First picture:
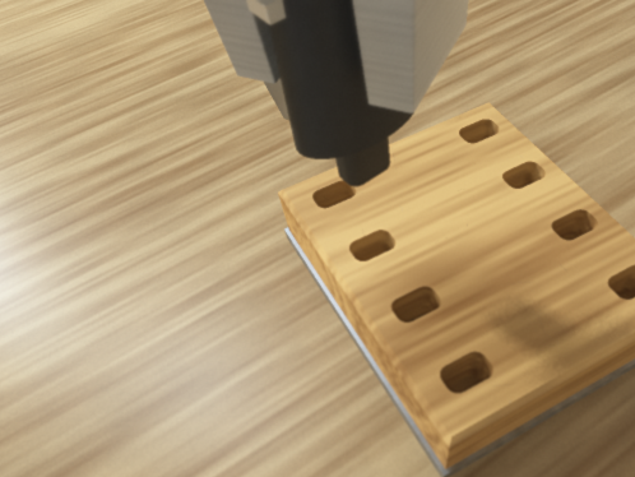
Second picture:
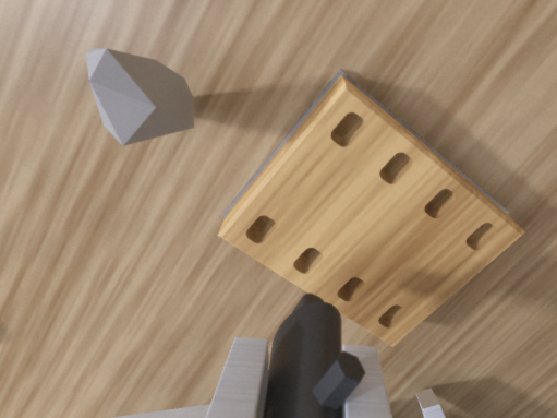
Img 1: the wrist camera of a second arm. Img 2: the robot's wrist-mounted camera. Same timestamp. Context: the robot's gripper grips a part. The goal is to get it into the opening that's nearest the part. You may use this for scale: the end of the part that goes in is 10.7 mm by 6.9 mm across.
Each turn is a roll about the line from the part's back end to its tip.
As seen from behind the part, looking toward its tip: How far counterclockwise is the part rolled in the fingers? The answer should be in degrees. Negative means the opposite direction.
-26
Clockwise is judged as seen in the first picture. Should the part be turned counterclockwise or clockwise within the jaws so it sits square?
counterclockwise
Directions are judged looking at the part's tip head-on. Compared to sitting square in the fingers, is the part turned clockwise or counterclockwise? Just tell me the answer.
counterclockwise
